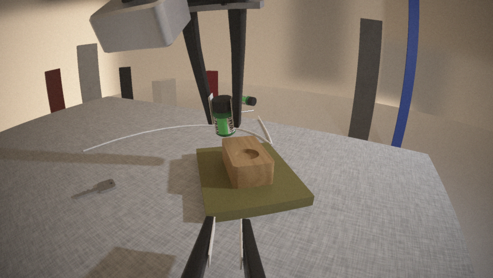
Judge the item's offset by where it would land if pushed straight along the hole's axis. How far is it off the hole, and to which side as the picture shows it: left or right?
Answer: 22 mm to the left
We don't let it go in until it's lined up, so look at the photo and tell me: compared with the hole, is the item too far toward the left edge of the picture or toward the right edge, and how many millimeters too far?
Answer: Toward the left edge, 22 mm
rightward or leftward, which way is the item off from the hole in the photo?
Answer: leftward
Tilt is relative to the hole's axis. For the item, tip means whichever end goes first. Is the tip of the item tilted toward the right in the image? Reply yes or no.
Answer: yes
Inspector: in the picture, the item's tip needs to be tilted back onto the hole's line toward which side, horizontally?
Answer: Left
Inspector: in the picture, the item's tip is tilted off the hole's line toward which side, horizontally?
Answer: Right
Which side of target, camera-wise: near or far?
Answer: Far.
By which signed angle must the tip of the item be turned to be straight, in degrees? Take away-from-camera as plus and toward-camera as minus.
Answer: -10°
